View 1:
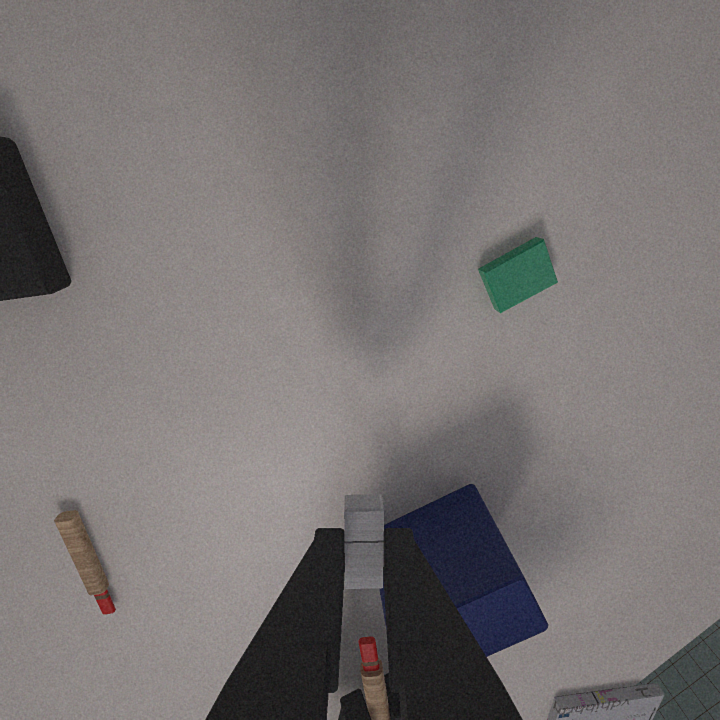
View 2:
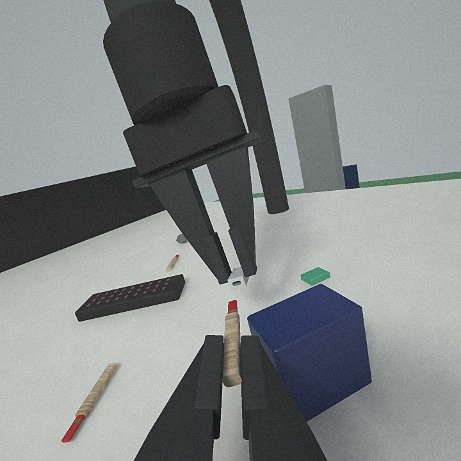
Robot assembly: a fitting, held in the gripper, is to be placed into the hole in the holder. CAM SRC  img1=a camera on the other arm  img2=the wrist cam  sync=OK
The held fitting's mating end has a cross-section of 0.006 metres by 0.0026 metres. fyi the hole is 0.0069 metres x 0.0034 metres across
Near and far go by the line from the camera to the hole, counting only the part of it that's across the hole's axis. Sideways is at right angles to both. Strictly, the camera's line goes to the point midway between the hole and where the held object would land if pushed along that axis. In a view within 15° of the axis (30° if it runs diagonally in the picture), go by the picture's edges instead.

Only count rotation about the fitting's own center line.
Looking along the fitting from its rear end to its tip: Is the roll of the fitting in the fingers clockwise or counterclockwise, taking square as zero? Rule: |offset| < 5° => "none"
counterclockwise

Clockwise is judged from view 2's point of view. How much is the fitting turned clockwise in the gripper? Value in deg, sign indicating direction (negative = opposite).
-20
